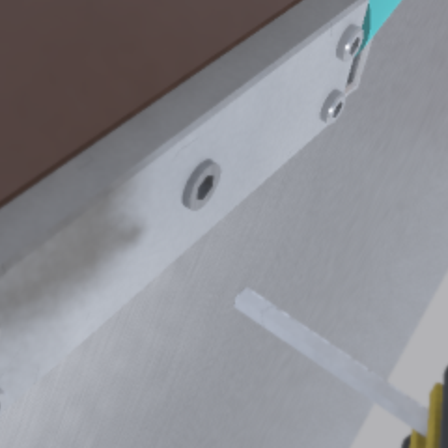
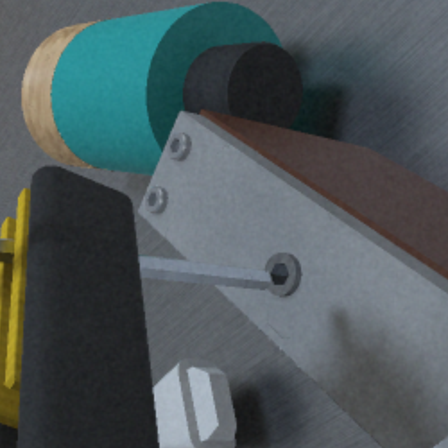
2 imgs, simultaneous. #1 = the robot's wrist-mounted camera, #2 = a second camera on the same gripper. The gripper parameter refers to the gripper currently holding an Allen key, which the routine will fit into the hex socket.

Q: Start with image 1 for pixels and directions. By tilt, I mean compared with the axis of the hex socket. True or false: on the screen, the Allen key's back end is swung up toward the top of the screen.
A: False
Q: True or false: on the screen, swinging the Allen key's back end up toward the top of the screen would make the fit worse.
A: False
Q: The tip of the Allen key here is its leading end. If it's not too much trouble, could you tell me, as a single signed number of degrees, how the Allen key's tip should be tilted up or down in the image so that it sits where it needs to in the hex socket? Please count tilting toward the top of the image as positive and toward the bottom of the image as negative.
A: -2°
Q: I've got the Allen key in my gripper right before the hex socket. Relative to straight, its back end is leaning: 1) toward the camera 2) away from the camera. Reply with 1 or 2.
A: 1
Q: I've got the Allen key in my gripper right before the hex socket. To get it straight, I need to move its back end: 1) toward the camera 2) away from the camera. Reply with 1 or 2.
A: 2
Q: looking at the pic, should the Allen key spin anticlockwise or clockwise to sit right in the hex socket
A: anticlockwise
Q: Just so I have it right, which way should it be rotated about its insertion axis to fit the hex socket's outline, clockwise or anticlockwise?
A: Anticlockwise
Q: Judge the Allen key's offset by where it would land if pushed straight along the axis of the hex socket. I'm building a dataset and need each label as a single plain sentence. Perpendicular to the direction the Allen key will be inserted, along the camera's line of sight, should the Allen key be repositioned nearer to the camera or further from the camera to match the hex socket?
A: It should be repositioned further from the camera.
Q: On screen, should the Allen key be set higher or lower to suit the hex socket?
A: higher
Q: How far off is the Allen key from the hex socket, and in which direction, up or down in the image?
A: 9.3 mm down
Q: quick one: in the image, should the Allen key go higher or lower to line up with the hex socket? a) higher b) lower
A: a
